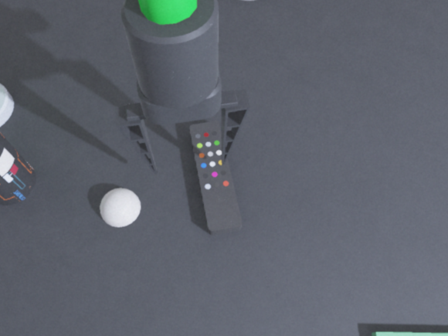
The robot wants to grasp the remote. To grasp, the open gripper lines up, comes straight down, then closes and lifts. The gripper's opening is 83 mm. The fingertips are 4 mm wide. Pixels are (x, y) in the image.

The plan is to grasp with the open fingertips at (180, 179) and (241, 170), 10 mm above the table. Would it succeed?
Yes
